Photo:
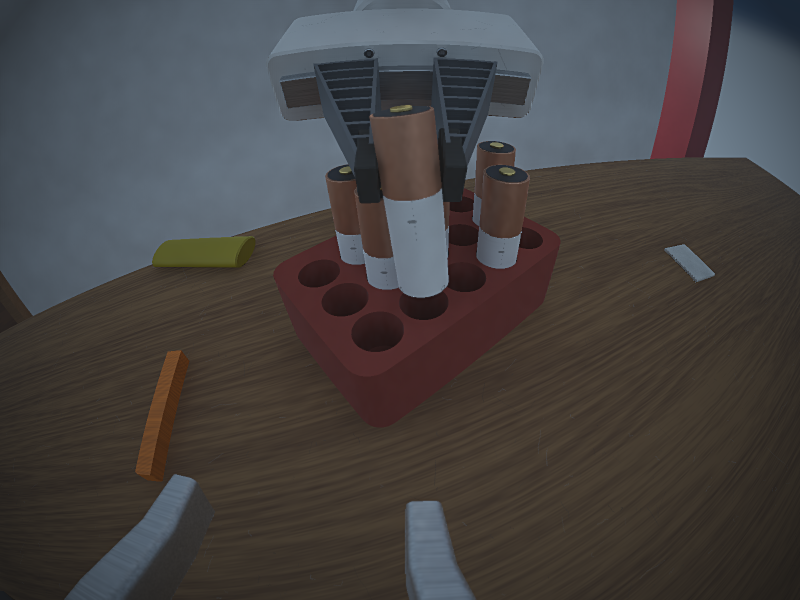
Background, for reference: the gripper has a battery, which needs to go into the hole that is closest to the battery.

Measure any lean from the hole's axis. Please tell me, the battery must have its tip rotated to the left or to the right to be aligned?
To the left.
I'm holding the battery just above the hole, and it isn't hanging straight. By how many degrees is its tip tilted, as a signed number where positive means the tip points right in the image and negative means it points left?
5°
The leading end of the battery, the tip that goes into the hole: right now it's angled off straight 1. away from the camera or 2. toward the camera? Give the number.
2
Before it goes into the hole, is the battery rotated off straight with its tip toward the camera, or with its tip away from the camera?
It's rotated with its tip toward the camera.
